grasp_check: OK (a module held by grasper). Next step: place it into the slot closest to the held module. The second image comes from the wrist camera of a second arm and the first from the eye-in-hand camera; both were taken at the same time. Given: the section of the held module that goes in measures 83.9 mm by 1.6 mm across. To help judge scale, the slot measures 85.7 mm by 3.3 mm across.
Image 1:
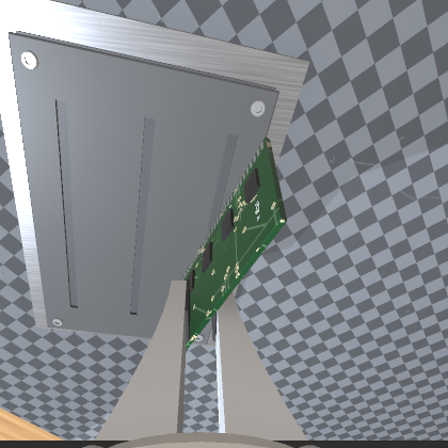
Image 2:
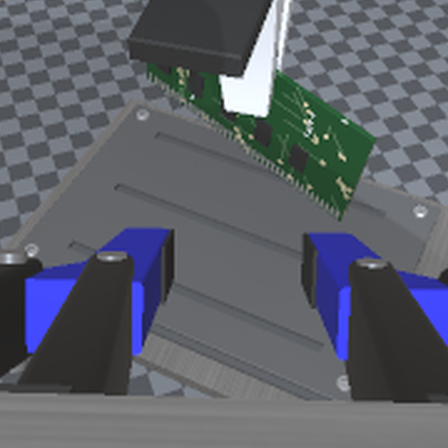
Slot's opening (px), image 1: (207, 245)
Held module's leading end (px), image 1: (204, 243)
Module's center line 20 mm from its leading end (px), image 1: (202, 281)
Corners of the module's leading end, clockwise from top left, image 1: (261, 142), (266, 145), (167, 308), (164, 307)
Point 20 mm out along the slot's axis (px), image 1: (210, 274)
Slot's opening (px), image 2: (265, 173)
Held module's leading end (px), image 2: (240, 145)
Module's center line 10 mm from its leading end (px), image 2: (244, 125)
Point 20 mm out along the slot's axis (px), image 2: (267, 130)
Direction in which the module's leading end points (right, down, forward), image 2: [-0.11, 0.55, 0.83]
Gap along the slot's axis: 12.7 mm
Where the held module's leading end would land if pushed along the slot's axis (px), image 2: (240, 172)
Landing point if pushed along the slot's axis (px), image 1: (203, 226)

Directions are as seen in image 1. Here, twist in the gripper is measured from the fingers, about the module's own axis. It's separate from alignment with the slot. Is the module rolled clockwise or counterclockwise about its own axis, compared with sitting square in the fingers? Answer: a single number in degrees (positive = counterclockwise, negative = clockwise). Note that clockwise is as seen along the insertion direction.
-25

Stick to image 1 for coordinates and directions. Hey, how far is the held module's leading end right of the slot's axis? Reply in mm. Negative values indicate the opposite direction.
-1.2

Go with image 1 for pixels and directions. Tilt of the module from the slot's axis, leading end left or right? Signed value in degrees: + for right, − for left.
4

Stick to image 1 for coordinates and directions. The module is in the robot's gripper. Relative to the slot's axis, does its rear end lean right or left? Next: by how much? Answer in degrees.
4 deg left

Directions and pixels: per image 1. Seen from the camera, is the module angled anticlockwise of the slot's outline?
No

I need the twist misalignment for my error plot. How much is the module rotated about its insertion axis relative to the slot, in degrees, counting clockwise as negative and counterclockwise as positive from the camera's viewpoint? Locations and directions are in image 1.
-14°

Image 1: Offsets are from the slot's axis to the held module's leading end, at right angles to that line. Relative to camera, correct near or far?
Far

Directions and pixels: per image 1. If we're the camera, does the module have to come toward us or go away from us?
away from us

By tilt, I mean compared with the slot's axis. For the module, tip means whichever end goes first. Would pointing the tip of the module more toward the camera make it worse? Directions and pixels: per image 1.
Yes

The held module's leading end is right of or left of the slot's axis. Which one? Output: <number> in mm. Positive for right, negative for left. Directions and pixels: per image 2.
-8.8

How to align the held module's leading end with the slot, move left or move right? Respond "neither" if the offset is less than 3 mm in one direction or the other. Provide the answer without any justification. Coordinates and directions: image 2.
Right

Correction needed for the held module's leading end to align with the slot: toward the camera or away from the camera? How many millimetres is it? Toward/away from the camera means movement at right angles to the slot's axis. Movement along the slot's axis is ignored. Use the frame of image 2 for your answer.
0.1 mm toward
